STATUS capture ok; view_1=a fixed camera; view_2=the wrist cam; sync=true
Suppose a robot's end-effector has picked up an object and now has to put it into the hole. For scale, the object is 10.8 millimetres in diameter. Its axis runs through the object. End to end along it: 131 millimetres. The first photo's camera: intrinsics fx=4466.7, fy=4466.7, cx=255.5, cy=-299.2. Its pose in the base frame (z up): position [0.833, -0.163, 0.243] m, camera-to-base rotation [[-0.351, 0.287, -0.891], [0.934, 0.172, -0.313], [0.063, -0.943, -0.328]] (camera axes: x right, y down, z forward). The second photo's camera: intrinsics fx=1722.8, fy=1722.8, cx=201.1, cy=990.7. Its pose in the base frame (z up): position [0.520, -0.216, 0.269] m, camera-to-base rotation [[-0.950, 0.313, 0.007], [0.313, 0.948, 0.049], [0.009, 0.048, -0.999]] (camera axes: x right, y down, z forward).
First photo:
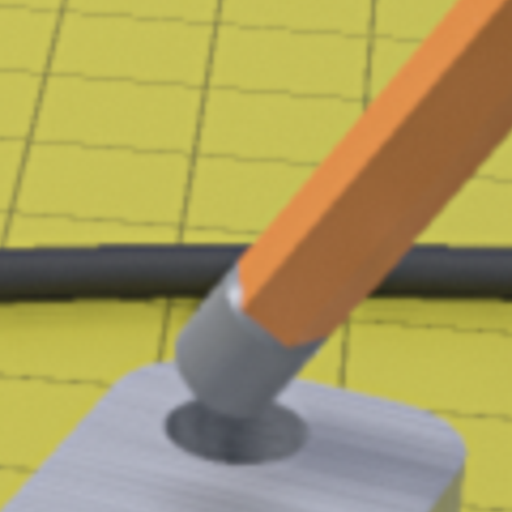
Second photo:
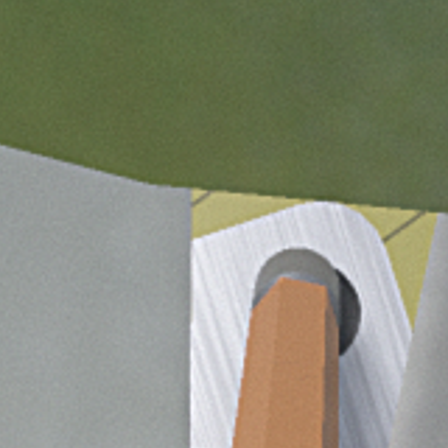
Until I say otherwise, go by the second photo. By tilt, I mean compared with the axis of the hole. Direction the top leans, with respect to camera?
Toward the camera.

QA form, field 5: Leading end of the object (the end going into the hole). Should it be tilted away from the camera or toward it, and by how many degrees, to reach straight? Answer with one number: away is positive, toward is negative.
-35°

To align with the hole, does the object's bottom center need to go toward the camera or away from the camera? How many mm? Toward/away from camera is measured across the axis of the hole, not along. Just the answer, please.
0 mm

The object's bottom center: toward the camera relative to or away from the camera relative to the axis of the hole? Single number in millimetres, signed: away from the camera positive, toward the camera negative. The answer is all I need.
0
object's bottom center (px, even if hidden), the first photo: (222, 372)
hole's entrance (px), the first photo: (236, 429)
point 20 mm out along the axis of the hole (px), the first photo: (250, 235)
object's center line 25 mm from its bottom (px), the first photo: (346, 227)
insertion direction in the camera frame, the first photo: [-0.06, 0.94, 0.33]
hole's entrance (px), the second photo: (308, 313)
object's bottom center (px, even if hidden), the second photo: (297, 290)
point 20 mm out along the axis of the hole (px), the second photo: (320, 255)
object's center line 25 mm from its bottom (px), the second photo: (292, 352)
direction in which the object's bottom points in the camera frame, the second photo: [0.06, -0.61, 0.79]
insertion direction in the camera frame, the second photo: [-0.01, -0.05, 1.00]
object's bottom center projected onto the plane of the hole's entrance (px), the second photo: (294, 308)
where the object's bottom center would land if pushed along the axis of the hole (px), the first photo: (218, 433)

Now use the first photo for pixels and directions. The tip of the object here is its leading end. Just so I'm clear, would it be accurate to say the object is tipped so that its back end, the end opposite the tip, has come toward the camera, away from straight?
Yes

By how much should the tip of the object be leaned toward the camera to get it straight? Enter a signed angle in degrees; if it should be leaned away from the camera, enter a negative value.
26°

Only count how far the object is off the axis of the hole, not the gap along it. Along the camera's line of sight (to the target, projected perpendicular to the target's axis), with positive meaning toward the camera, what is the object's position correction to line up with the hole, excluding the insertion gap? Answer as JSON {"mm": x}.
{"mm": -1}

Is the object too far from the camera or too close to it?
Too close to the camera, by 1 mm.
